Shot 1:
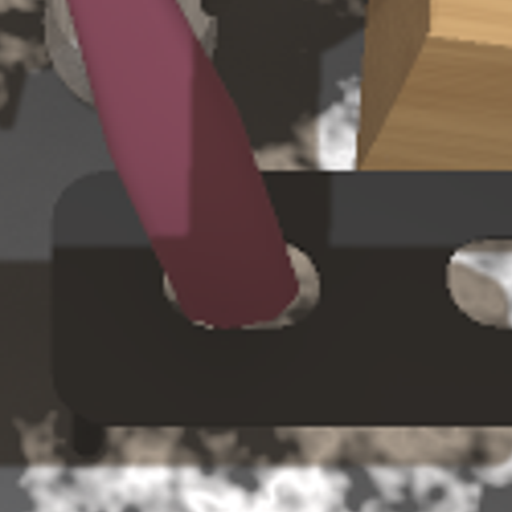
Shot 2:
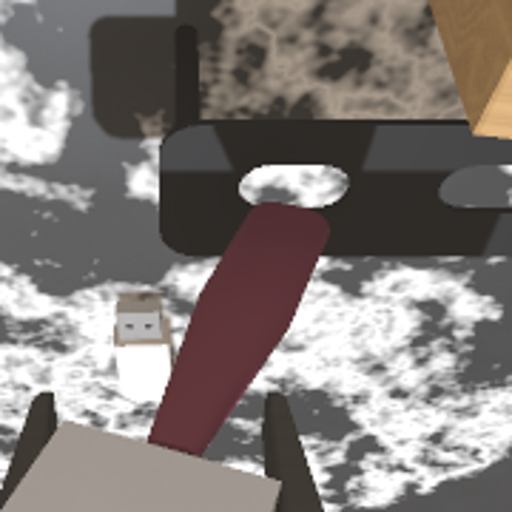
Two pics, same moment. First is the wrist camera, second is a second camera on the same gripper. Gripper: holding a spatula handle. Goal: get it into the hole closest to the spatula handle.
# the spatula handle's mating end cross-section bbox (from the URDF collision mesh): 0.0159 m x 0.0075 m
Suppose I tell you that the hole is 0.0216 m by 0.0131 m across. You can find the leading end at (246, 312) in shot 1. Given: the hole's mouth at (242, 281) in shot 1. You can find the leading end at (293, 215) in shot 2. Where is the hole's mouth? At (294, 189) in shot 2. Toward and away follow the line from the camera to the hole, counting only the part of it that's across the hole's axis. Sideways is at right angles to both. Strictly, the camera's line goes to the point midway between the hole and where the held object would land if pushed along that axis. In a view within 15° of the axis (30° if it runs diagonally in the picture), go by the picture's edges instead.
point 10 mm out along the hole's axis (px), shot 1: (251, 256)
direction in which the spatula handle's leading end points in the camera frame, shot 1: [0.33, 0.63, 0.70]
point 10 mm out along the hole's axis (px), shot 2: (299, 227)
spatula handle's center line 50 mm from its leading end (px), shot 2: (219, 357)
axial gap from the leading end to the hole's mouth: 2.0 mm
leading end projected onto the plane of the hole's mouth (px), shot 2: (292, 207)
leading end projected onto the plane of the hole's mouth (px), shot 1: (244, 316)

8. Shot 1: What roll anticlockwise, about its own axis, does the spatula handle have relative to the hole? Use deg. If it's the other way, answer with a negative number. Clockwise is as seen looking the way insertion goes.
0

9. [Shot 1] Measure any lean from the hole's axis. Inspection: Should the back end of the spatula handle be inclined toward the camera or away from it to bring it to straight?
The back end should be inclined 10° toward the camera.

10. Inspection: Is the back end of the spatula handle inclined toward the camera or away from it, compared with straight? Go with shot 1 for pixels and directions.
The back end is inclined 10° away from the camera.

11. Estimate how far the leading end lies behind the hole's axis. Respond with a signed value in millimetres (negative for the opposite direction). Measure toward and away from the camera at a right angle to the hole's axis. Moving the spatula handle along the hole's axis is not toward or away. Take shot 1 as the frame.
-4.7

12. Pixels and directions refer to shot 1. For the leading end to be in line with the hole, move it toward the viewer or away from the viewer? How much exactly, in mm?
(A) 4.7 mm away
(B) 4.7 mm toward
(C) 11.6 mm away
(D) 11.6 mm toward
A

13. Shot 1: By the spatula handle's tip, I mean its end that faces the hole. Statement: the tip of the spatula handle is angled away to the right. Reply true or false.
true

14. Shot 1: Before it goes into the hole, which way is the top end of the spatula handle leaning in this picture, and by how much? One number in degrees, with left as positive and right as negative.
26°

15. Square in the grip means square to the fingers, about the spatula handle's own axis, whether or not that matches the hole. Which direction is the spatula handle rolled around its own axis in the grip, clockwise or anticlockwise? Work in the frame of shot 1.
clockwise

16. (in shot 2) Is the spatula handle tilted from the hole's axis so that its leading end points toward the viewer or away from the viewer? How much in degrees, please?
away, 23°

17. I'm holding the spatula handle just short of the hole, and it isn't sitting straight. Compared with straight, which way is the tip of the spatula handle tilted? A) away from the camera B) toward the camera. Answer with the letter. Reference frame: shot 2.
A

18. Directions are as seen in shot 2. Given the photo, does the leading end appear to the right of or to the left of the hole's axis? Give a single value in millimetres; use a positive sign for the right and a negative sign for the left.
-0.8
